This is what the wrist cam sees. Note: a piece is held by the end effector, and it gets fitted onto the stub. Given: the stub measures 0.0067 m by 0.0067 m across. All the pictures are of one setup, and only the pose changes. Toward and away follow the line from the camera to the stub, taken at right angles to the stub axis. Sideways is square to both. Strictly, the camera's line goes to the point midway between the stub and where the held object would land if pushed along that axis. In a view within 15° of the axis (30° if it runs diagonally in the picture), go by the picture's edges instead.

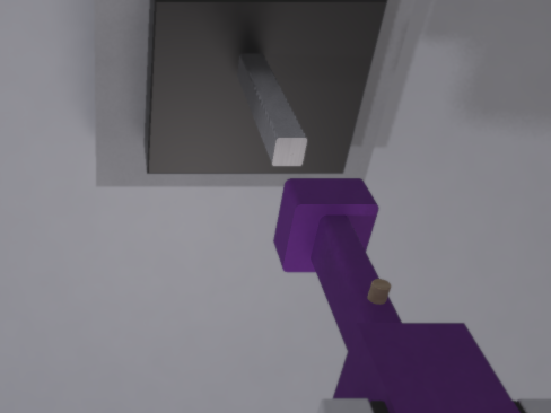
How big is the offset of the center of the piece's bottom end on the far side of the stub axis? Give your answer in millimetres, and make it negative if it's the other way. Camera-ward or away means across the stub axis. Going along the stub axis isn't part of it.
0.0
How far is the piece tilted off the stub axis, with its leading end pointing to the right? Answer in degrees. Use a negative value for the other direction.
0
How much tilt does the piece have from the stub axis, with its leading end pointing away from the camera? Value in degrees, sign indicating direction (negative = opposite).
0
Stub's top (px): (289, 152)
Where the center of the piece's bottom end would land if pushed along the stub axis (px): (289, 152)
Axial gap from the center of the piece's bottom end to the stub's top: 24.8 mm

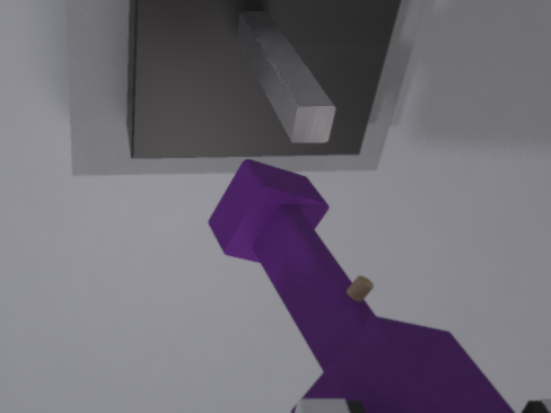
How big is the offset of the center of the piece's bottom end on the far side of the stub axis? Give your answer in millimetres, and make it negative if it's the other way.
+7.7
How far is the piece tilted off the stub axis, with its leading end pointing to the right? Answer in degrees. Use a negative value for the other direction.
-6
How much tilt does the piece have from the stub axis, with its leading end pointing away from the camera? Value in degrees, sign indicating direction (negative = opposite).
-7
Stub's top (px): (312, 124)
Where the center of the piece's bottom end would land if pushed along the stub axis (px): (255, 196)
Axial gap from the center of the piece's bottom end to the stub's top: 1.4 mm

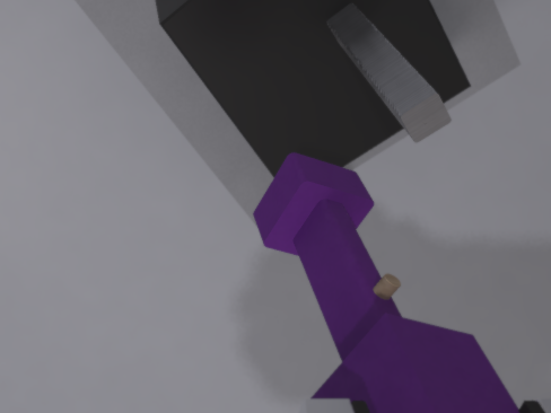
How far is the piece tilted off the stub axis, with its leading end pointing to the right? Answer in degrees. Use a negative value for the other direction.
0
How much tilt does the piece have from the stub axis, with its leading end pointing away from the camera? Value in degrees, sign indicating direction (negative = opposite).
-5
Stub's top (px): (426, 118)
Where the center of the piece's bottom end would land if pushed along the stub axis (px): (302, 190)
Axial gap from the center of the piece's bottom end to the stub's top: 1.2 mm

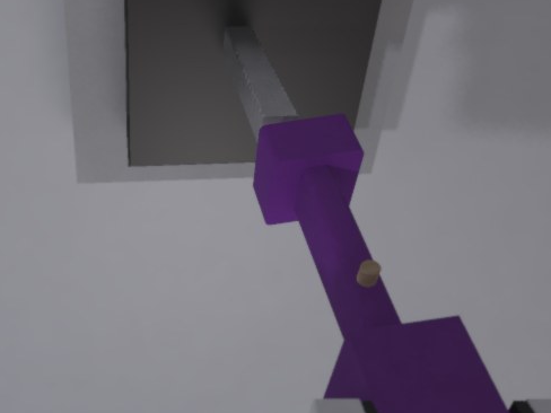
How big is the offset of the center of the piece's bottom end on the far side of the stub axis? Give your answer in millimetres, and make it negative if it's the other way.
-0.6
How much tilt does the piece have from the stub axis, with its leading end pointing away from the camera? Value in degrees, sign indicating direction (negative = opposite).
-15
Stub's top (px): (278, 133)
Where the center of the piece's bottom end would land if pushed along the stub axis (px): (284, 126)
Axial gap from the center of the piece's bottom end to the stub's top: 10.2 mm
